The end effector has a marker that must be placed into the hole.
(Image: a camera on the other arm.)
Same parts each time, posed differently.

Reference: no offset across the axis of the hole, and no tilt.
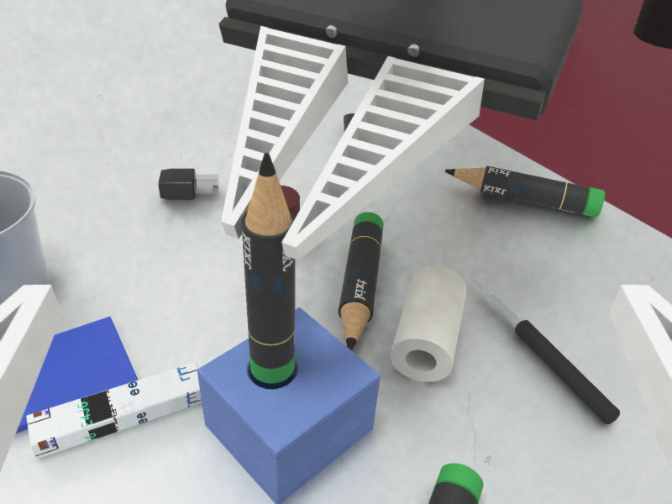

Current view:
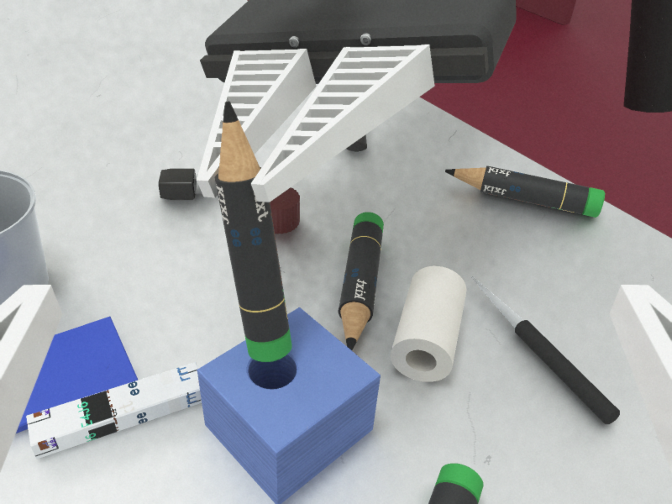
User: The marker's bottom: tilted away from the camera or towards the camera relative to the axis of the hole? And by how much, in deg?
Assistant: 16 deg towards
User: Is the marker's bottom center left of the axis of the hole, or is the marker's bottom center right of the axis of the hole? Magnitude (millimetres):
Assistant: 0.6 mm left
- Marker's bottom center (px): [270, 350]
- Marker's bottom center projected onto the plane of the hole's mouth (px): [270, 361]
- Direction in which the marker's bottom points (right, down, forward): [0.10, 0.89, 0.44]
